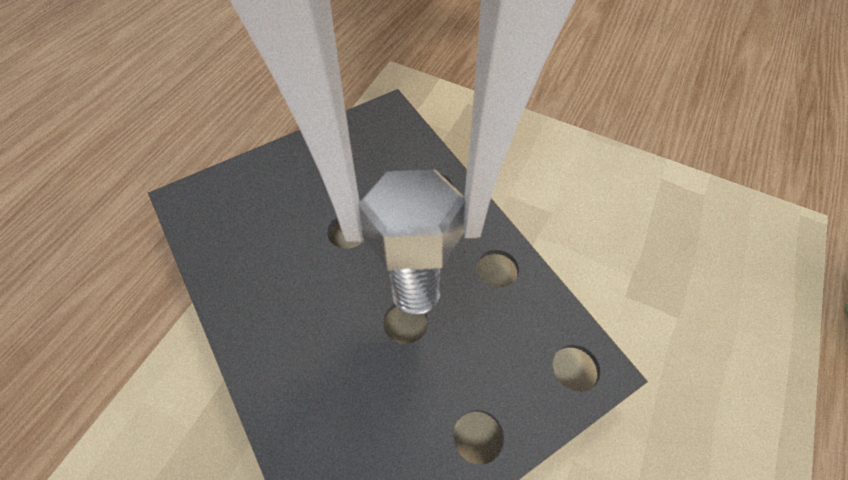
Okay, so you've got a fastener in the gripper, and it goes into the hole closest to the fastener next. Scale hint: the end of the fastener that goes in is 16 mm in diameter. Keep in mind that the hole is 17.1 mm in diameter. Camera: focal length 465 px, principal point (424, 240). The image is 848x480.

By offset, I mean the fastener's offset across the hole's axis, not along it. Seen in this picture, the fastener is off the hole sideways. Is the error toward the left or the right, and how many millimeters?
Toward the right, 4 mm
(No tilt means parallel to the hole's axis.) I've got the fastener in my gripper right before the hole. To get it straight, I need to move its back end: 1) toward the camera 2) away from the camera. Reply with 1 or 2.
1
